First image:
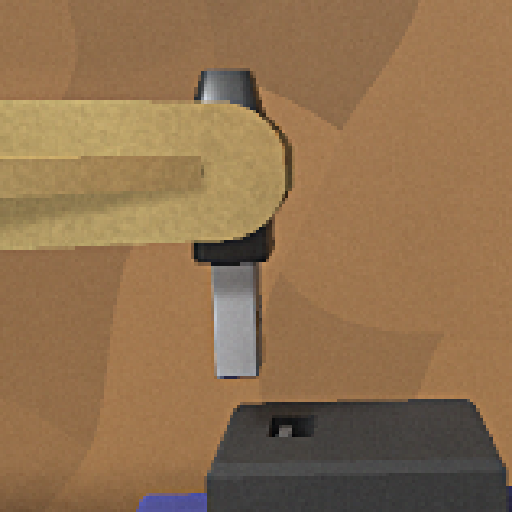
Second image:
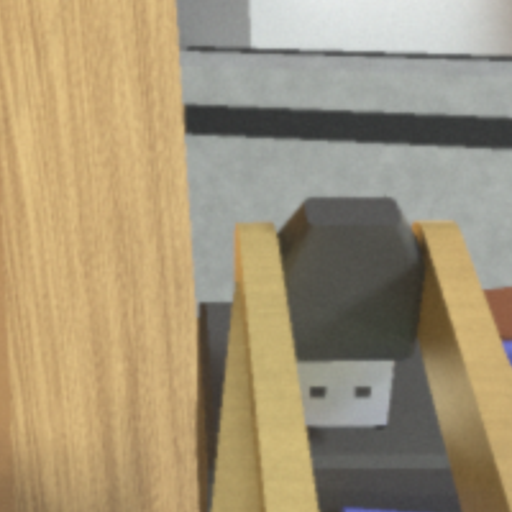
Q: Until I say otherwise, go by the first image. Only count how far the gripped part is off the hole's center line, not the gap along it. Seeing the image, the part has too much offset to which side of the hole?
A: The left

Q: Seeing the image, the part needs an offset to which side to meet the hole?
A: The right

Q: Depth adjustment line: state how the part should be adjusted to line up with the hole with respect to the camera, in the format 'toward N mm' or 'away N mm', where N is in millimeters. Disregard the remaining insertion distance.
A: toward 2 mm

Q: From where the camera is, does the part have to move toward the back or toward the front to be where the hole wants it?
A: front
